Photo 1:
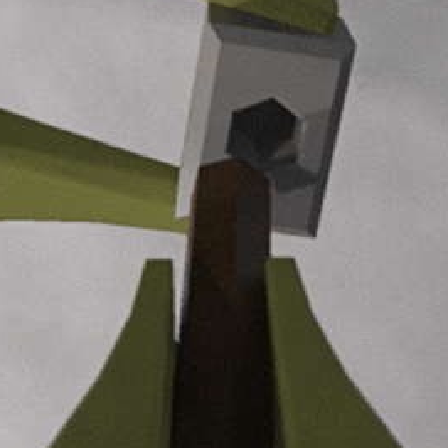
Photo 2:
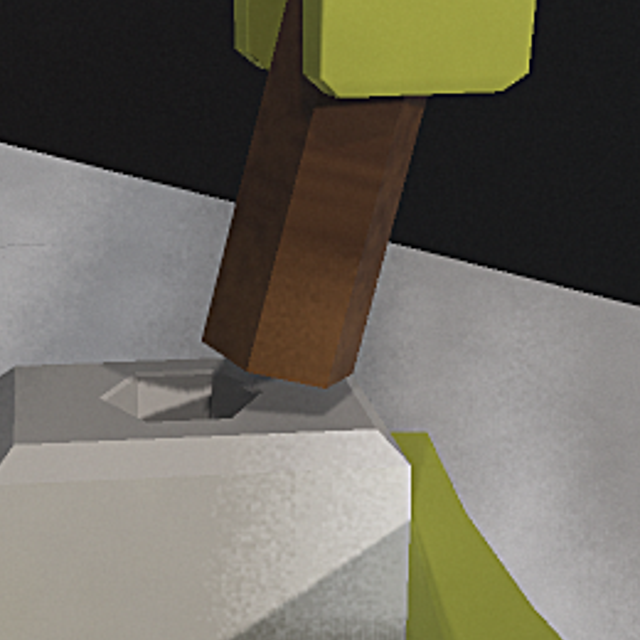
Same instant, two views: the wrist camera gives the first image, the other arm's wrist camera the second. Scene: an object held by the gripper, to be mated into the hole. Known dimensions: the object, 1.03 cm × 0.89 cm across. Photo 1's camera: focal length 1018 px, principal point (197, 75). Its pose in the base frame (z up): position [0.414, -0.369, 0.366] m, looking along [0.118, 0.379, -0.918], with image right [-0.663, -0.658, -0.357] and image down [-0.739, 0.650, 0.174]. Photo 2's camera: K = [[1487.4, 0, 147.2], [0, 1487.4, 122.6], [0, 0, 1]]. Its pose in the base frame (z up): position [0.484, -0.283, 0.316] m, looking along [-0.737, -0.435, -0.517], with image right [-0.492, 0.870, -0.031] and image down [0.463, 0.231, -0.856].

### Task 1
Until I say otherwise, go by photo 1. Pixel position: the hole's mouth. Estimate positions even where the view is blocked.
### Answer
(266, 138)
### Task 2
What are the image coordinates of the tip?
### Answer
(230, 189)
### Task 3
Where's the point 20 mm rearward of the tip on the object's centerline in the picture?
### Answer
(225, 304)
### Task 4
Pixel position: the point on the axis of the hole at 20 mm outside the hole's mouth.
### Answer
(277, 204)
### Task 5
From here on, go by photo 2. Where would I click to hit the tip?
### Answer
(277, 357)
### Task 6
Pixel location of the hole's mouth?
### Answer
(181, 394)
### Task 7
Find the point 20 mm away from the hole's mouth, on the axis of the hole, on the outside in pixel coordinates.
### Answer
(178, 104)
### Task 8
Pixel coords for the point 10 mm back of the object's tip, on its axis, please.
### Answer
(315, 212)
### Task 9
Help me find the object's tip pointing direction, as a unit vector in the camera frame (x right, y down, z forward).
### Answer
[-0.23, 0.96, 0.15]
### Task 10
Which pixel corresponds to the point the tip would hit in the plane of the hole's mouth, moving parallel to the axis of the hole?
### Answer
(277, 410)
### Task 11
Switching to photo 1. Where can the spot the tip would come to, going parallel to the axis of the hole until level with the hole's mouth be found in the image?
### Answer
(229, 177)
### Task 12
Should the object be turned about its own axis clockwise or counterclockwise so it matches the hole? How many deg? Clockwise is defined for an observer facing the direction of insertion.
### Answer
2° counterclockwise
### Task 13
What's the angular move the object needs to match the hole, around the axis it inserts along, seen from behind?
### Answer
2 degrees counterclockwise
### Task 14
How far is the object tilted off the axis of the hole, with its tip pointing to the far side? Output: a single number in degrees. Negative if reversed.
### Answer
-13
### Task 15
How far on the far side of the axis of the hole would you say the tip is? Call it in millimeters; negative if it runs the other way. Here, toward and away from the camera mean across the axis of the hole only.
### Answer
+4.8
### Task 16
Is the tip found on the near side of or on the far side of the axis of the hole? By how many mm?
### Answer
4.8 mm to the far side
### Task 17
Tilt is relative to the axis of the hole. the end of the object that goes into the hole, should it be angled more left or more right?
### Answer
left
